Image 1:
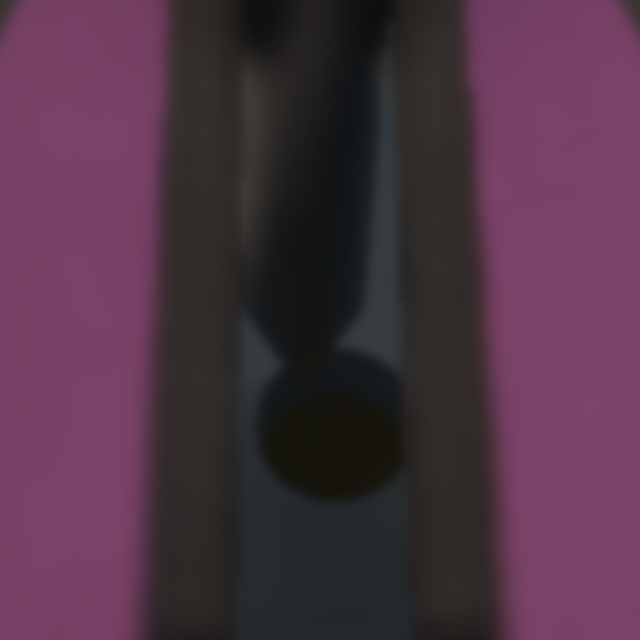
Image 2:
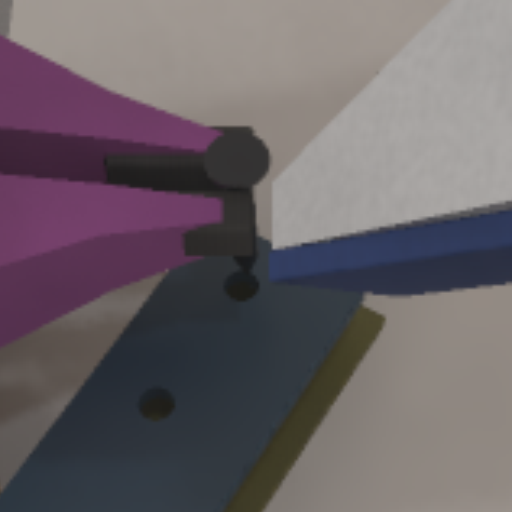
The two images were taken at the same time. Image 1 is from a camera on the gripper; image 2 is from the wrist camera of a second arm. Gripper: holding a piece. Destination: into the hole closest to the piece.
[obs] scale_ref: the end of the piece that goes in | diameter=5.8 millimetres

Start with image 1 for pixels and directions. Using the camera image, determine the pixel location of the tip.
(298, 374)

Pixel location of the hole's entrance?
(336, 423)

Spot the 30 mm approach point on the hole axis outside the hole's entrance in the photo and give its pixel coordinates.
(335, 78)

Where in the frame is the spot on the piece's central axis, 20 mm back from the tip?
(309, 160)

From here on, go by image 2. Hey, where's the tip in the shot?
(247, 273)

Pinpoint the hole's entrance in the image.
(241, 285)

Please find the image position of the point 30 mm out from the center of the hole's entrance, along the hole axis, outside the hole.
(237, 209)

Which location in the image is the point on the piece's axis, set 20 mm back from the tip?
(242, 225)

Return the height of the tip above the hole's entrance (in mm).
2.4

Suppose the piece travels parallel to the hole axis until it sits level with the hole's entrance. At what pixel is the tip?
(247, 279)

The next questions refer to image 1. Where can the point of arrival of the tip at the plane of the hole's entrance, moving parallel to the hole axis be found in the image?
(299, 397)

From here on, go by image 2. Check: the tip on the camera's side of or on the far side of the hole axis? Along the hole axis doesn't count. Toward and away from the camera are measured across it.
far side

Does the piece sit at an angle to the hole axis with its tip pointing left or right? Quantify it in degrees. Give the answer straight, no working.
1° right

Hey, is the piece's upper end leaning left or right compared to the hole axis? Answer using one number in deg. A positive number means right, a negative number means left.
-1

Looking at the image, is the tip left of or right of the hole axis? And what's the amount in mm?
1.4 mm right

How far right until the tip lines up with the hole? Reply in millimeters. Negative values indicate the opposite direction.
-1.4

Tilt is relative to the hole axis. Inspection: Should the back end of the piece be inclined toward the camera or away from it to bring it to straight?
The back end should be inclined 2° away from the camera.

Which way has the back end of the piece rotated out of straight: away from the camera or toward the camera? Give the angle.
Toward the camera, 2°

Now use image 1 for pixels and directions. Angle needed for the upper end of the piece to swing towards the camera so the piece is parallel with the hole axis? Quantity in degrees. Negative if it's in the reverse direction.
-1
